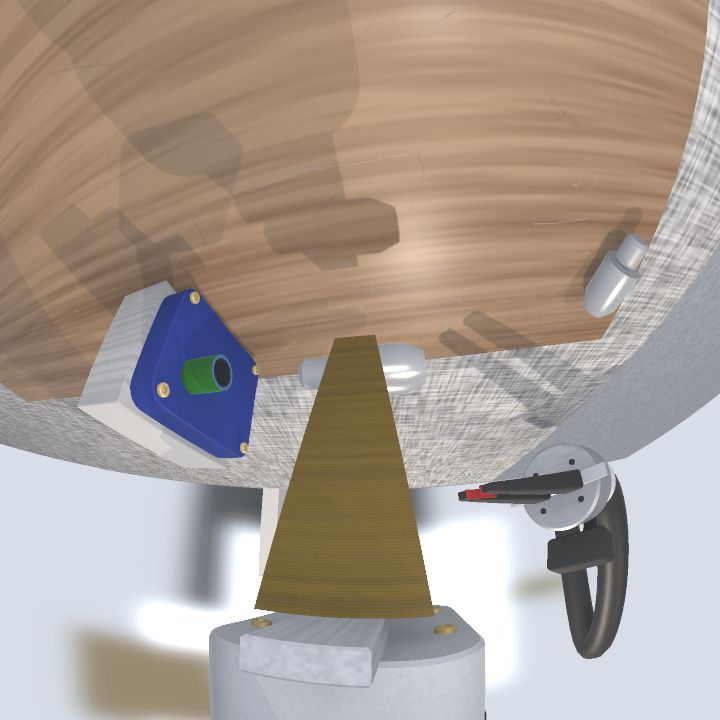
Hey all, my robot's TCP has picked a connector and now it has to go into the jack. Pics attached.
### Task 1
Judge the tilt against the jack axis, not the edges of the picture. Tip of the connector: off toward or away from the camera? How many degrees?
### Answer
Toward, 5°
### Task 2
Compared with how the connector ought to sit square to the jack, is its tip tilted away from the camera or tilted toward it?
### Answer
Toward it
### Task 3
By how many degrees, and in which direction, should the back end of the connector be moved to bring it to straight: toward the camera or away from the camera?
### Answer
5°, toward the camera
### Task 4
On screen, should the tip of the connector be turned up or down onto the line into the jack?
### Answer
down
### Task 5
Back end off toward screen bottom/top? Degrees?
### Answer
Toward screen bottom, 4°
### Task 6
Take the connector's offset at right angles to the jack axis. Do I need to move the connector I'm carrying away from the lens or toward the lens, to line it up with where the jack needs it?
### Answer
I need to move it toward the lens.
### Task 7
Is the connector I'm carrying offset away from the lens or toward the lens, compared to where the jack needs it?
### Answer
It's offset away from the lens.
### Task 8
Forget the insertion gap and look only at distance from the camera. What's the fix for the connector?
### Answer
Move it toward the camera.
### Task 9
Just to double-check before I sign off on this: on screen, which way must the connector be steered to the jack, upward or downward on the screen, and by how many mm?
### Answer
Upward, 4.9 mm
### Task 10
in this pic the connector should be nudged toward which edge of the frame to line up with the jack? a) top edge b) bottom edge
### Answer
a
